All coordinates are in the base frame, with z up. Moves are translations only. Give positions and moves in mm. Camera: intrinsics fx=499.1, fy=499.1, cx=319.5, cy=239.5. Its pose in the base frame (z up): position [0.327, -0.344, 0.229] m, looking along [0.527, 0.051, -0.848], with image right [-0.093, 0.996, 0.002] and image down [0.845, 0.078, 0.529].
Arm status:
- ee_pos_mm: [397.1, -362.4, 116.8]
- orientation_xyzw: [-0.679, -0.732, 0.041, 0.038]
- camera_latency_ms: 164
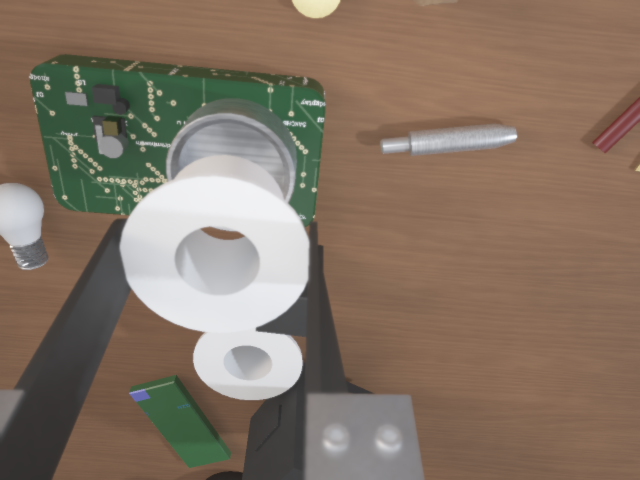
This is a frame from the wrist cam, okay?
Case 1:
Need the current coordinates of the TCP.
[397.1, -362.4, 116.8]
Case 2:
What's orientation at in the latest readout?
[-0.679, -0.732, 0.041, 0.038]
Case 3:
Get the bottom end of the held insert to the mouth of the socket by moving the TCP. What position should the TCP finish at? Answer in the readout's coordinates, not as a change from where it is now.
[395.6, -364.1, 97.4]
